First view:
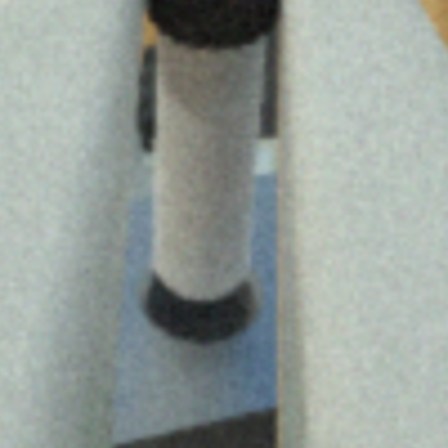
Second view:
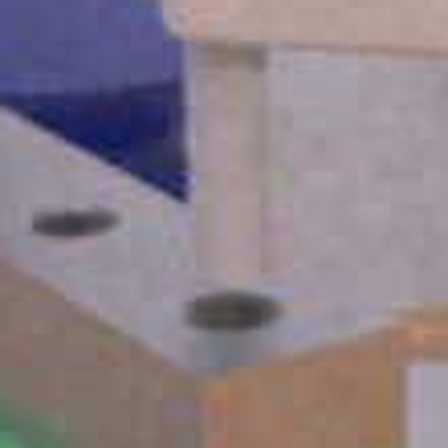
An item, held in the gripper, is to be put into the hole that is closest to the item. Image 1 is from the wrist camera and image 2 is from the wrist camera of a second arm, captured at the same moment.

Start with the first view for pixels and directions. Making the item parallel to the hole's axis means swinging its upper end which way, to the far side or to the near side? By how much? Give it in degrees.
0.0°
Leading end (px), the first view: (201, 266)
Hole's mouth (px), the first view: (200, 292)
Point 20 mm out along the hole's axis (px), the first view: (205, 132)
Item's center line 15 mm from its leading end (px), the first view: (206, 145)
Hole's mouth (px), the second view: (231, 311)
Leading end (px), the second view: (232, 278)
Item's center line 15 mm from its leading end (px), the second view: (228, 143)
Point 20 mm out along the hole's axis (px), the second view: (226, 132)
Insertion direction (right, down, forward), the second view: [0.02, 0.92, 0.40]
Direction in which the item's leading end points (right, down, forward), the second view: [0.02, 0.92, 0.39]
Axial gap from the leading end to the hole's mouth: 4 mm
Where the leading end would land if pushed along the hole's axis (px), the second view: (233, 311)
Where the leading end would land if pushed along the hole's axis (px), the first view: (200, 294)
